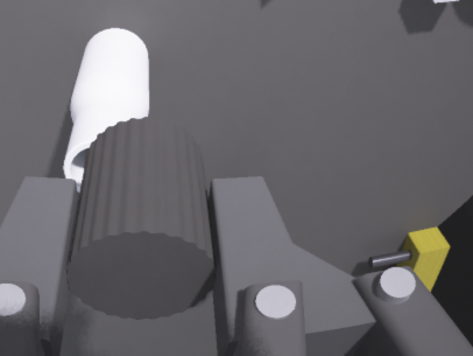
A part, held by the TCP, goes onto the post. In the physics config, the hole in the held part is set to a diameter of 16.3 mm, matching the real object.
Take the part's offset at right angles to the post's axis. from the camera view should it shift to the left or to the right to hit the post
to the left
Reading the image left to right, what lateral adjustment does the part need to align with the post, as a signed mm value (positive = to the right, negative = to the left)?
-8 mm
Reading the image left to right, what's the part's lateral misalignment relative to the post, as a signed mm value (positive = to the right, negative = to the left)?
+8 mm
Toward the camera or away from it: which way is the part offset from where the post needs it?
Toward
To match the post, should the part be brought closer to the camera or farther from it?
Farther
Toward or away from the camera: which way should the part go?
Away from the camera
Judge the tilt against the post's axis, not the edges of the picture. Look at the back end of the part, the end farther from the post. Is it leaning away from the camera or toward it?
Away
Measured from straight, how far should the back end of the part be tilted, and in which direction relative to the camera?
5°, toward the camera
